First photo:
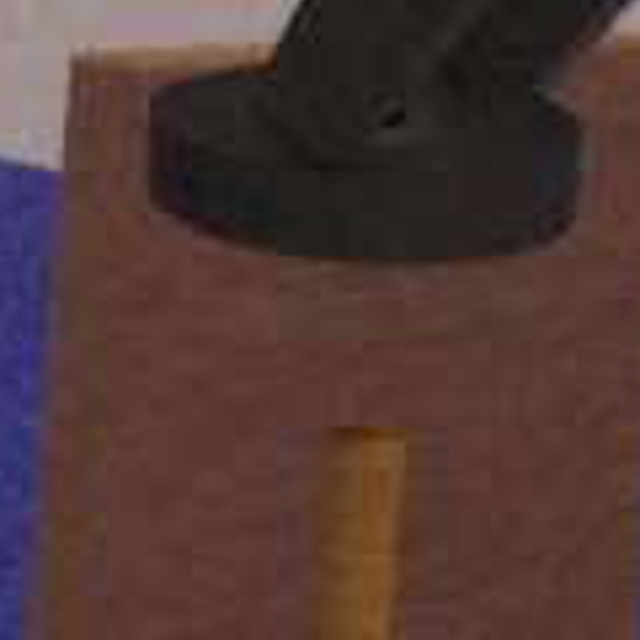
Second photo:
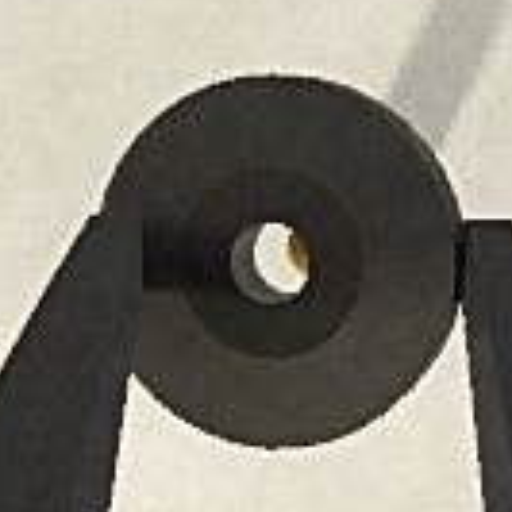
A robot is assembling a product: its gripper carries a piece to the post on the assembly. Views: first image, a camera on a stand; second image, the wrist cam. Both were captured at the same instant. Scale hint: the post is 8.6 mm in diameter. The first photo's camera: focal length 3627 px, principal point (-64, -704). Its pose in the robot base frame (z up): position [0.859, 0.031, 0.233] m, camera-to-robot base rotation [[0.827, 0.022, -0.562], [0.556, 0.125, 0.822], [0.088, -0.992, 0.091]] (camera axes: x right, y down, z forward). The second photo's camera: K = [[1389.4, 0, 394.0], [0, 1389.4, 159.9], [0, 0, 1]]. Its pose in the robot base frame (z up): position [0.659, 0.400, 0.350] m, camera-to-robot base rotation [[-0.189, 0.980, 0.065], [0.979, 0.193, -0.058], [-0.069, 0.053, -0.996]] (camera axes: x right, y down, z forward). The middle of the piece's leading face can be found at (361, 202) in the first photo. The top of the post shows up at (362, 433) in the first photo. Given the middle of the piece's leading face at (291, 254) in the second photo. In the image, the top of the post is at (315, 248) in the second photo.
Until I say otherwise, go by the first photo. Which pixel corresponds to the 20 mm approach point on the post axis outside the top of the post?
(377, 238)
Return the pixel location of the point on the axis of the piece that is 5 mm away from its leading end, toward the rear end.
(362, 155)
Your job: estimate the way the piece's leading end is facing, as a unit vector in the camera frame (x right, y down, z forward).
[-0.02, 1.00, 0.04]
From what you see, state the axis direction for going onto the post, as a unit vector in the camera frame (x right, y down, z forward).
[-0.09, 0.99, -0.09]
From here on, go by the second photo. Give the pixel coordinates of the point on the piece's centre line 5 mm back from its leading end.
(279, 258)
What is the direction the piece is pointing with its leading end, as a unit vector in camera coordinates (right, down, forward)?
[0.21, -0.04, 0.98]
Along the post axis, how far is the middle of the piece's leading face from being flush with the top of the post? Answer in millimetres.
23.3 mm
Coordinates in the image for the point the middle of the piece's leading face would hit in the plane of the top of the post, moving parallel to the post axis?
(314, 234)
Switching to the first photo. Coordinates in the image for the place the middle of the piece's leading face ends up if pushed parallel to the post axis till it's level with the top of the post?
(344, 430)
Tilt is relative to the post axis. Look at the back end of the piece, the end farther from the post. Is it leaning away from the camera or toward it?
Toward it
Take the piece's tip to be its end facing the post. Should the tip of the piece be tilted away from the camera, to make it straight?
No
